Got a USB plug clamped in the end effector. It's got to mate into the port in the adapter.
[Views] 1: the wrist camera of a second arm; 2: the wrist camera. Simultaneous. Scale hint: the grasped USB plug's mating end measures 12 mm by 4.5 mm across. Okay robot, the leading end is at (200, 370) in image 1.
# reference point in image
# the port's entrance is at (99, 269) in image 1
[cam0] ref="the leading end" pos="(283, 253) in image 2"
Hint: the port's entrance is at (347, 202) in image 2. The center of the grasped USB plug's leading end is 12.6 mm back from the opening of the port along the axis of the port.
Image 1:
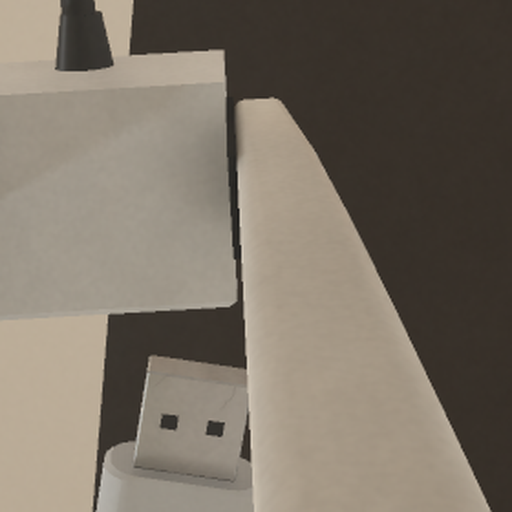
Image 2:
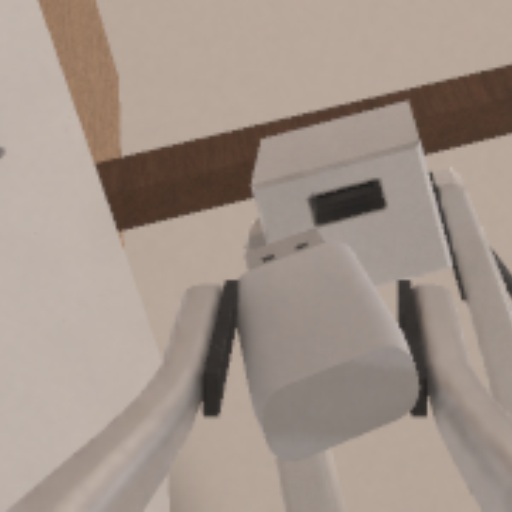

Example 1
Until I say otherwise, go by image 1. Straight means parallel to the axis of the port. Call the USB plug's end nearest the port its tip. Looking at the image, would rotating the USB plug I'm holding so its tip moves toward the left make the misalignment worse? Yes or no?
No
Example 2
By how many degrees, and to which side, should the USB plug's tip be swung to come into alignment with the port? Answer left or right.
12 degrees, left
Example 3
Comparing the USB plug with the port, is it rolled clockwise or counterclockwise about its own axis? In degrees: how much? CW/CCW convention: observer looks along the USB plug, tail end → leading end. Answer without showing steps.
0°
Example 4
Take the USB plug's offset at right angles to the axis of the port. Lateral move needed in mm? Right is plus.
-11 mm
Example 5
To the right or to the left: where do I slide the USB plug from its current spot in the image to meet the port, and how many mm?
To the left, 11 mm
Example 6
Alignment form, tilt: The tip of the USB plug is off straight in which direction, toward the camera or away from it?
The tip is off straight by 5° toward the camera.
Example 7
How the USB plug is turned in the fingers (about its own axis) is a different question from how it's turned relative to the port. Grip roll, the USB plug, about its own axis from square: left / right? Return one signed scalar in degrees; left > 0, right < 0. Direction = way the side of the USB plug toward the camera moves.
15
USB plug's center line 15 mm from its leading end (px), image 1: (180, 488)
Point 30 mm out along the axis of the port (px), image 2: (351, 294)
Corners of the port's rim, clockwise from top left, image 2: (308, 197), (379, 178), (386, 207), (315, 226)
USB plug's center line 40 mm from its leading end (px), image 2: (332, 378)
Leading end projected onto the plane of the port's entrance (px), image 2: (287, 218)
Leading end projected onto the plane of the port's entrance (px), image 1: (193, 263)
